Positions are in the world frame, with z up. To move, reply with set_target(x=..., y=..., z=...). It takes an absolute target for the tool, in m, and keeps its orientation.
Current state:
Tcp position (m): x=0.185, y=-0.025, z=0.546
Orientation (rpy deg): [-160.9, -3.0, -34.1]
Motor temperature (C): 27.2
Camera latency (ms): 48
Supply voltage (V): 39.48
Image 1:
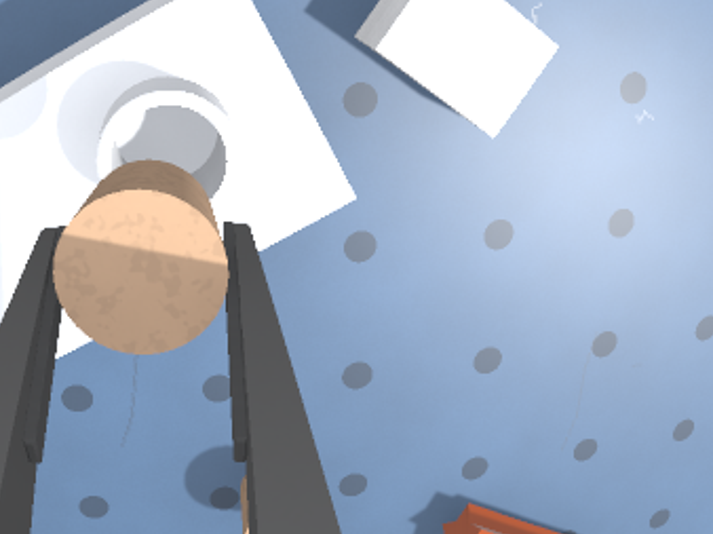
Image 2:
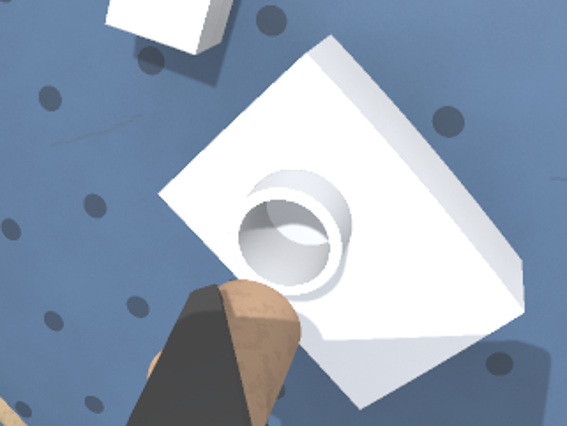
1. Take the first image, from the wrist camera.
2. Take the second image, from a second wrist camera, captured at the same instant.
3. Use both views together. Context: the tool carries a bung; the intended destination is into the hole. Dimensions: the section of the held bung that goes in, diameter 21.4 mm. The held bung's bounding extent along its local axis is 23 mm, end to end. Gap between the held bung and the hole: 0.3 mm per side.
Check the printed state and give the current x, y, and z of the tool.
x=0.185, y=-0.025, z=0.546
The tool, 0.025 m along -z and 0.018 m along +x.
set_target(x=0.203, y=-0.025, z=0.521)
